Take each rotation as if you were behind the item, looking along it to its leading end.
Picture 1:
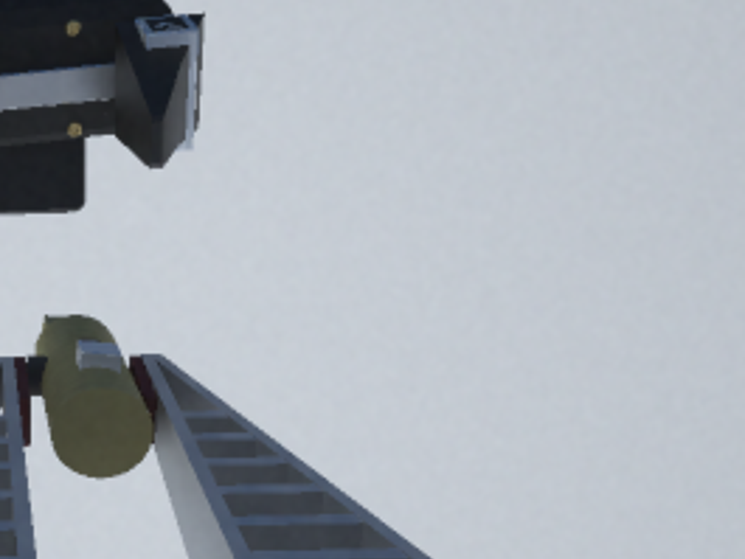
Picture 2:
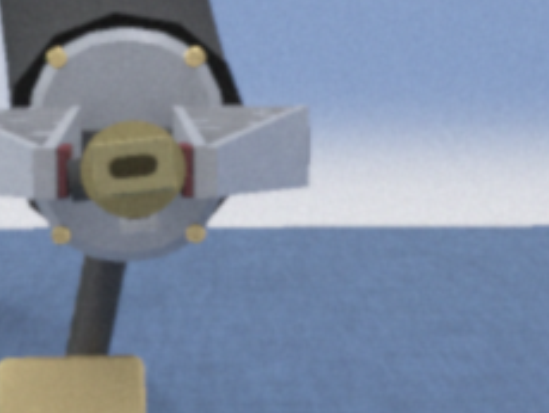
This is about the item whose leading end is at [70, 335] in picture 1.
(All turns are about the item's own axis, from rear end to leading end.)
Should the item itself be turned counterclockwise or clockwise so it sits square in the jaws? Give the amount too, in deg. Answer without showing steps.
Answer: 6° counterclockwise
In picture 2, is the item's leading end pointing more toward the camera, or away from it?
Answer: toward
